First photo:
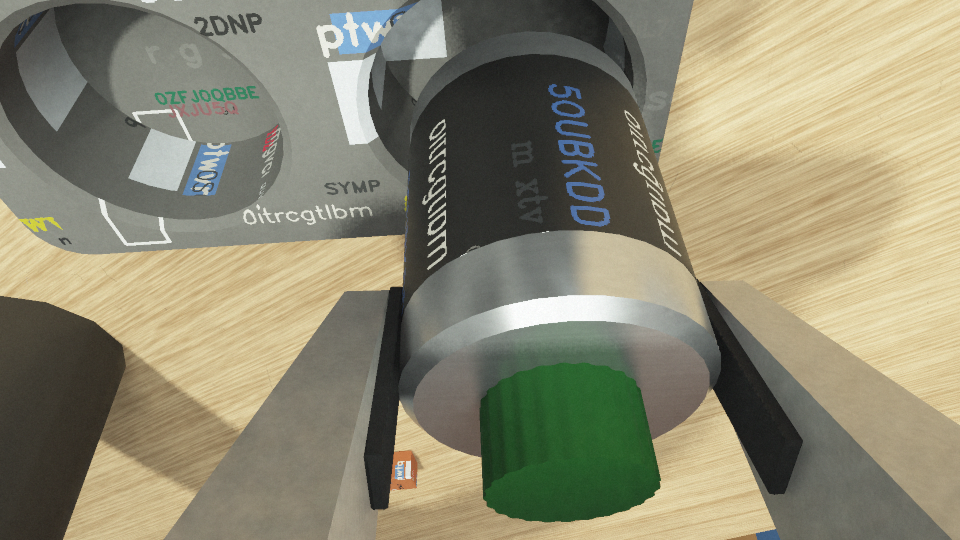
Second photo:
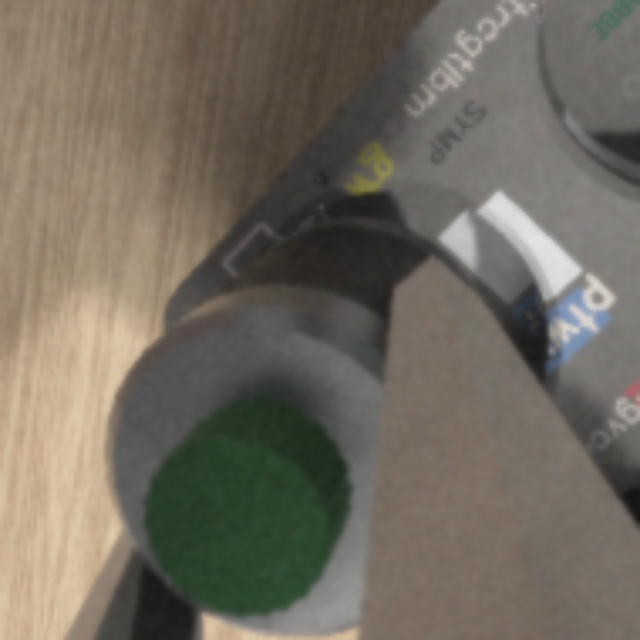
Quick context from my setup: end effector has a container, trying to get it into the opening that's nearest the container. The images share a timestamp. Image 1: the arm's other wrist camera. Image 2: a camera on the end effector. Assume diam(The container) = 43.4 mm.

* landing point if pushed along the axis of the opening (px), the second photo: (362, 339)
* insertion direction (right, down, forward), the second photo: [0.27, -0.23, 0.93]
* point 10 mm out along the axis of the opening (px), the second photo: (384, 358)
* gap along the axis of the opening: 1.1 mm
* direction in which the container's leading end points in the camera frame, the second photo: [0.27, -0.23, 0.93]
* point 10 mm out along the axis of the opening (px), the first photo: (505, 144)
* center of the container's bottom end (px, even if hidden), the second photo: (360, 341)
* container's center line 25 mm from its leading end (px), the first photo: (535, 222)
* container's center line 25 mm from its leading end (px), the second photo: (327, 390)
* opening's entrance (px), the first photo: (501, 111)

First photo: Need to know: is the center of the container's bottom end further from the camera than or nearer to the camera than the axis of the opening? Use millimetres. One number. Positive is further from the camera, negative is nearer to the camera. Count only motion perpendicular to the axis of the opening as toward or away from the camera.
4.2

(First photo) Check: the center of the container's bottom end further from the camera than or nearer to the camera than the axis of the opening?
further
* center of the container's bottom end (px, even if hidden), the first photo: (523, 129)

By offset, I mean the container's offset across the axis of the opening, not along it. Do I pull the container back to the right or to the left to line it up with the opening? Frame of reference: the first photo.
left

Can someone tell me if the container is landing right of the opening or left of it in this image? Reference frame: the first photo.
It's landing right of it.
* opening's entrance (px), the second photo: (394, 340)
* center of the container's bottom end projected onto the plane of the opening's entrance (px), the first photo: (522, 126)

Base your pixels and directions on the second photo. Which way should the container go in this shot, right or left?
It should go right.

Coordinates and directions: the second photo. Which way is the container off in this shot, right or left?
It's off to the left.
